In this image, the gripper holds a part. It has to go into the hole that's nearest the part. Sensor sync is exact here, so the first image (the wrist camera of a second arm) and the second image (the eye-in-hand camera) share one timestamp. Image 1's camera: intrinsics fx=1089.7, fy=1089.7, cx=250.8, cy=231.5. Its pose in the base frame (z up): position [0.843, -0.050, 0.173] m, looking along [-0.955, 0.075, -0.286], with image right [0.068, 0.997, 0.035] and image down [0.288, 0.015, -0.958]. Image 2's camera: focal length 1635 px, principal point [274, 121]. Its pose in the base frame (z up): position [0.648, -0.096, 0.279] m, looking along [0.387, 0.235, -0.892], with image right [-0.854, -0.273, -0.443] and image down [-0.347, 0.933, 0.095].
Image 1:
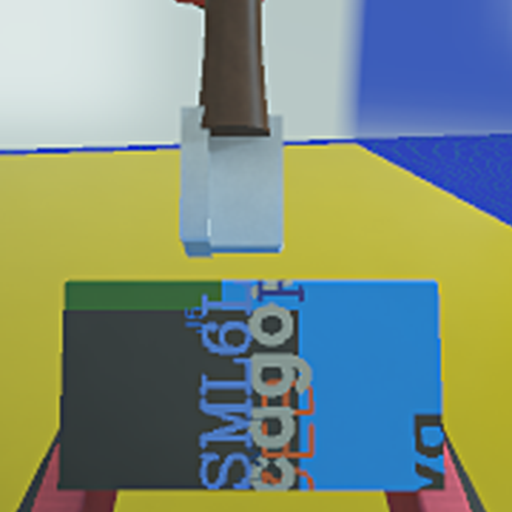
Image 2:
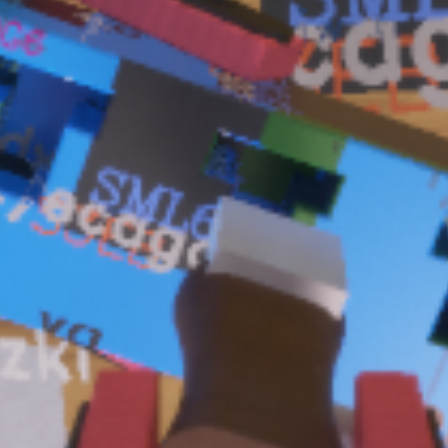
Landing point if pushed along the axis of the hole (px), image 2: [260, 238]
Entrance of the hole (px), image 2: [258, 214]
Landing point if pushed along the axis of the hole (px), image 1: [232, 331]
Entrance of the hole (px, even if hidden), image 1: [212, 330]
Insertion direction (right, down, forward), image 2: [0.00, -0.25, 0.97]
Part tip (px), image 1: [232, 249]
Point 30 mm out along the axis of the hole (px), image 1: [214, 101]
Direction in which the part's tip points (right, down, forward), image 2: [0.00, -0.24, 0.97]
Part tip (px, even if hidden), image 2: [260, 270]

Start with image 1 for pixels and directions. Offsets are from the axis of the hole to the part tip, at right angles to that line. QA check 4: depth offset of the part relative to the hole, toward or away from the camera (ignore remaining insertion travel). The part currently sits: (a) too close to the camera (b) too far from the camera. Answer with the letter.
b

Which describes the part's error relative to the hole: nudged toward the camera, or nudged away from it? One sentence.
It's nudged away from the camera.
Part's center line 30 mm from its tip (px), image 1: [233, 28]
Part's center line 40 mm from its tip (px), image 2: [256, 438]
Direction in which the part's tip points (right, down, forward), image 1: [0.00, 0.98, -0.19]
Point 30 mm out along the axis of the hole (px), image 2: [256, 313]

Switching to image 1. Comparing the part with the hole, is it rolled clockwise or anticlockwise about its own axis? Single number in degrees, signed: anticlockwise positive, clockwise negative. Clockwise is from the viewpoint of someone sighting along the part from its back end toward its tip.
0
